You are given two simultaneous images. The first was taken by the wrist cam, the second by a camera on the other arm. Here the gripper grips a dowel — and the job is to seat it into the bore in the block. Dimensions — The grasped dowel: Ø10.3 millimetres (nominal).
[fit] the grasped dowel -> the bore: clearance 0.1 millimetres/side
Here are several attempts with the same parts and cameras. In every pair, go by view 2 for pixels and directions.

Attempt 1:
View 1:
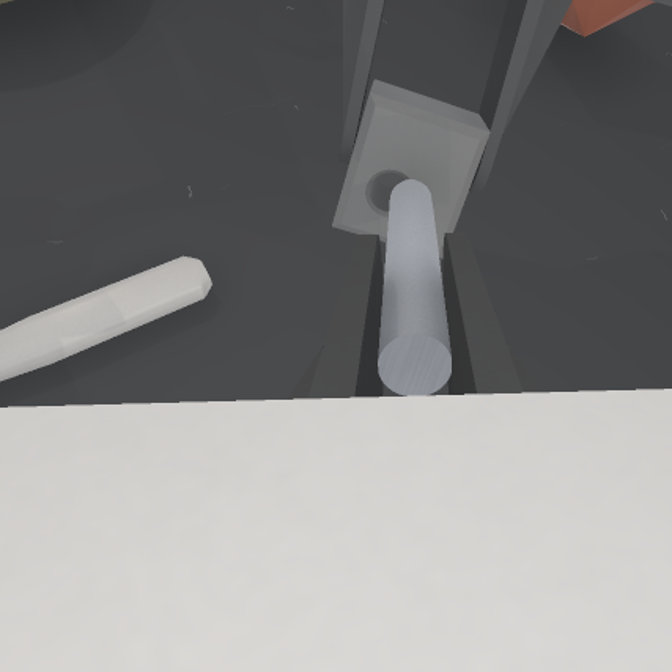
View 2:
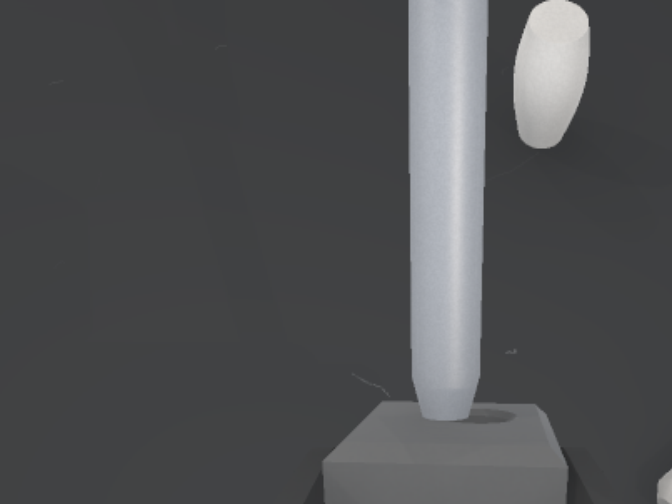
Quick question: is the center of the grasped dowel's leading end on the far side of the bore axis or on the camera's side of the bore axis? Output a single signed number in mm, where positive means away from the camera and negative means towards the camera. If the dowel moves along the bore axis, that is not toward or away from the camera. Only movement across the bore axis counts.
-1.7

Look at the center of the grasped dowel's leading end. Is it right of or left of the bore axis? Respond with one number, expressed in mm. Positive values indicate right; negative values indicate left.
-5.0

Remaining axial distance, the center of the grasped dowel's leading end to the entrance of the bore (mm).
0.2 mm

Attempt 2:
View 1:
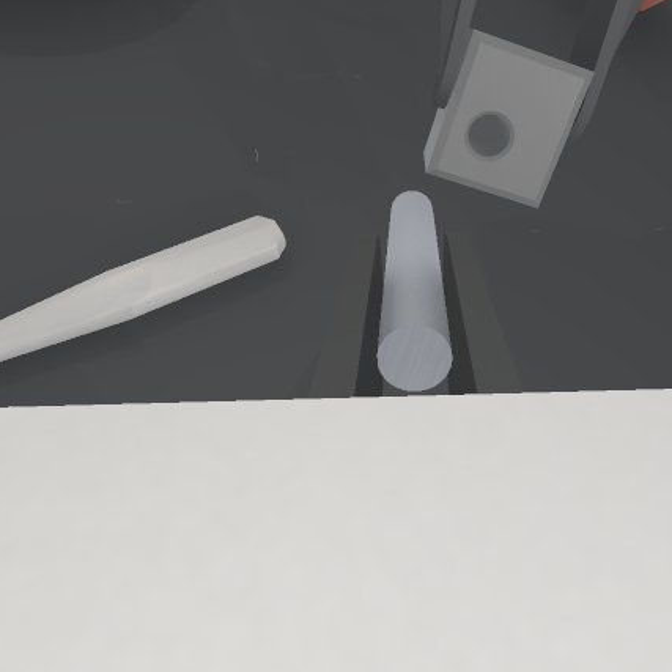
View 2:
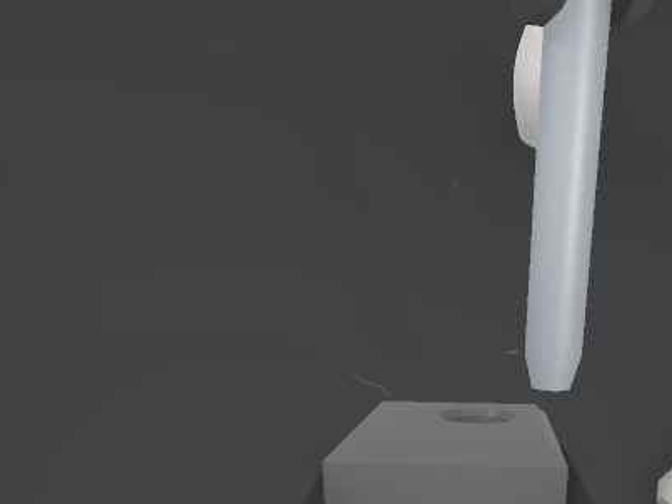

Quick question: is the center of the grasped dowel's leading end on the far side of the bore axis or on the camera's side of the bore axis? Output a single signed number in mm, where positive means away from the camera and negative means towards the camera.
+22.7

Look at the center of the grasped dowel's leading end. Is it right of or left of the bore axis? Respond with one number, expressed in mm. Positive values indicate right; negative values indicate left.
+12.2

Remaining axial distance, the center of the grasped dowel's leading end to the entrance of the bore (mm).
1.4 mm

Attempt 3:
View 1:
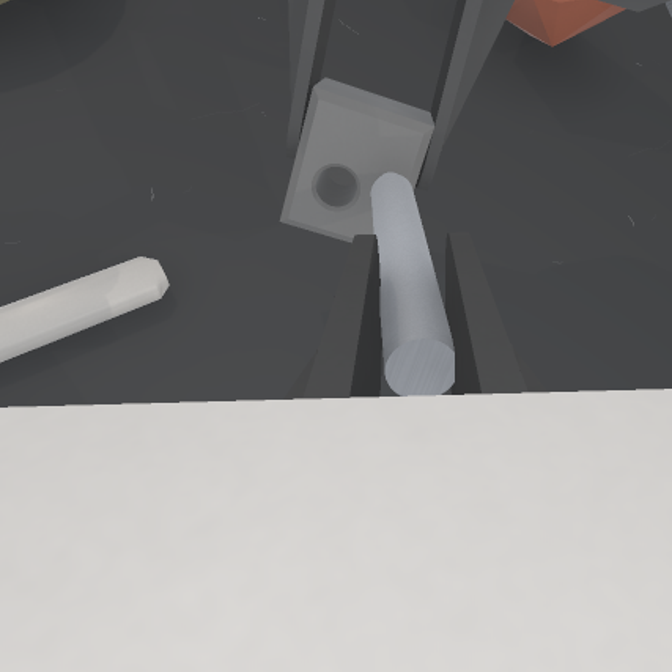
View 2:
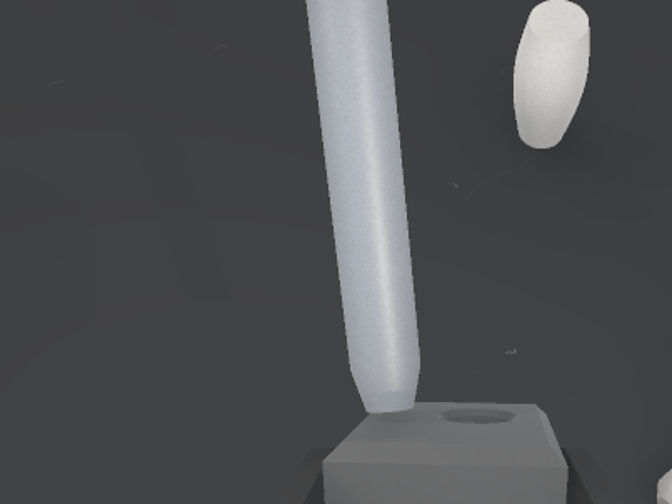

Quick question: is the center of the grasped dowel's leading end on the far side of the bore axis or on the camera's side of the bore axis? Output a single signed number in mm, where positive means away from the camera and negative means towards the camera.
-4.1

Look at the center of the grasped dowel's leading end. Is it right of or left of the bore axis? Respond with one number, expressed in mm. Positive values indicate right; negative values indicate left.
-13.4

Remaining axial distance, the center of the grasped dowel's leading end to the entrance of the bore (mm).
1.7 mm

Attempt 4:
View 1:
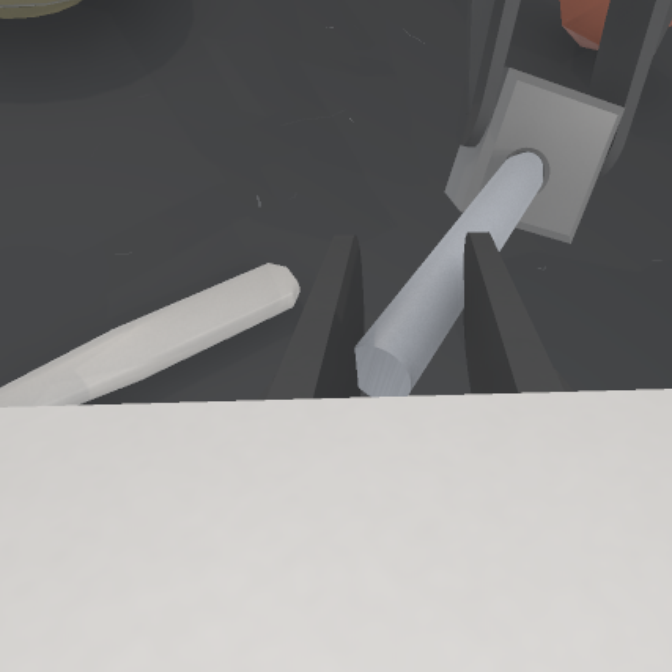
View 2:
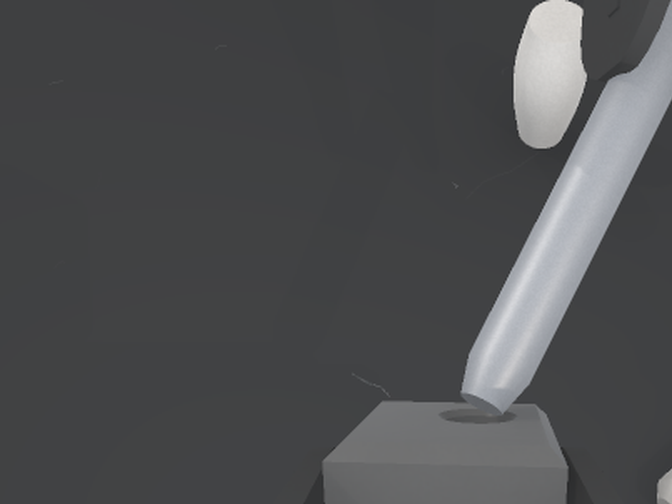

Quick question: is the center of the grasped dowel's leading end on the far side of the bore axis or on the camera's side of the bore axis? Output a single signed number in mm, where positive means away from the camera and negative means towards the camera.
-2.1

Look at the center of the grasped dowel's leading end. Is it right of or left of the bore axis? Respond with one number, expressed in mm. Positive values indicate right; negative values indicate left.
+0.5

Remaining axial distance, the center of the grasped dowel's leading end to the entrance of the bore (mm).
2.1 mm

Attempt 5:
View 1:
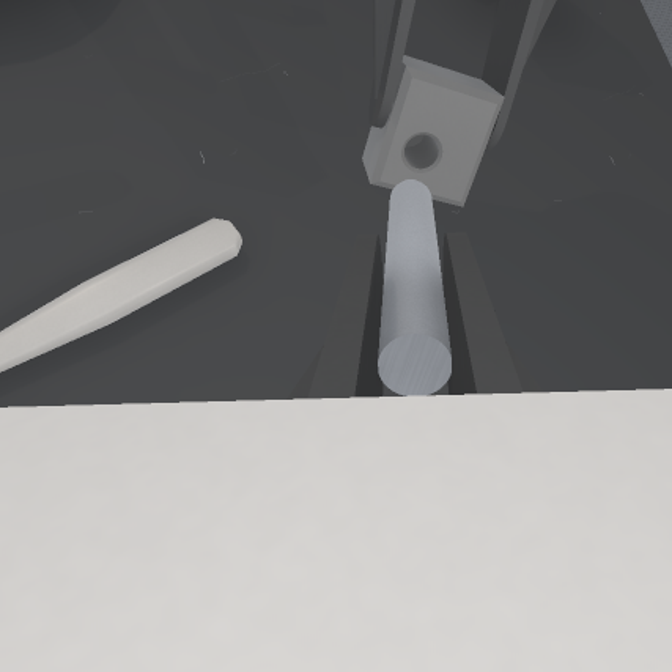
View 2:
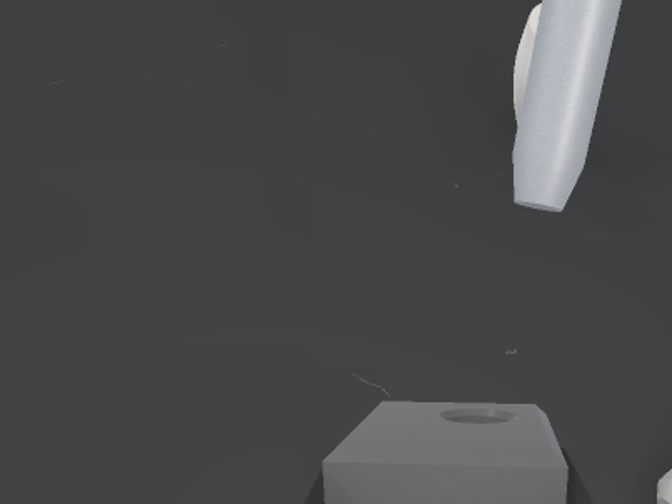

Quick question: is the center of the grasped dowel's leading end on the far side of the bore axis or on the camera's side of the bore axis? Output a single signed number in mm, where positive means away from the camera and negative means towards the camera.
+3.1

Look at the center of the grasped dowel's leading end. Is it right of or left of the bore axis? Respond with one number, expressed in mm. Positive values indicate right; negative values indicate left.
+8.1

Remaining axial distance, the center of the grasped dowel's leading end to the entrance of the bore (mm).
30.5 mm

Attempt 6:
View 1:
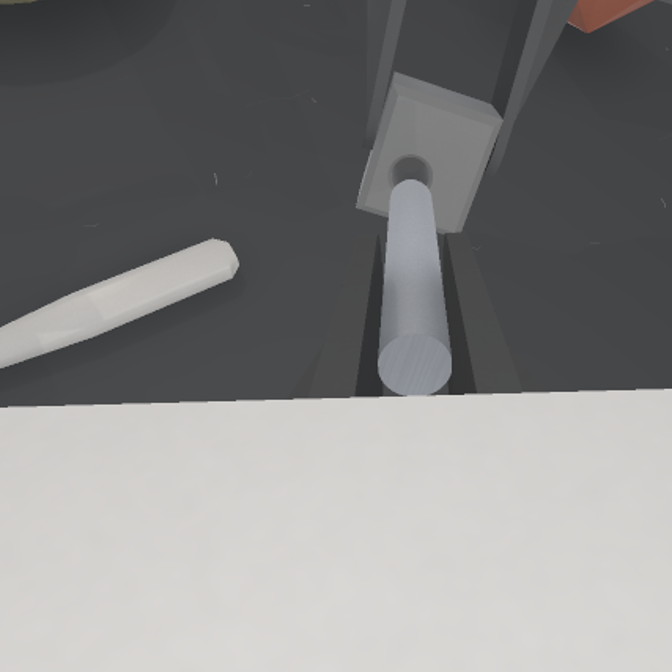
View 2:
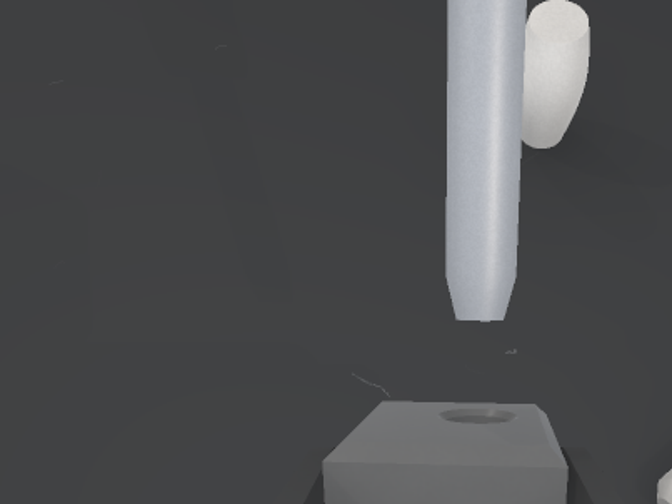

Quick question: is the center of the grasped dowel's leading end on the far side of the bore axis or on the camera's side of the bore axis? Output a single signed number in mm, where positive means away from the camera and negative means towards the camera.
0.0

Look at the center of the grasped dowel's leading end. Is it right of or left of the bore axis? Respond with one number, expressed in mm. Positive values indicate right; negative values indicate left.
0.0

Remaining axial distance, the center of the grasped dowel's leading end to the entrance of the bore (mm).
14.6 mm
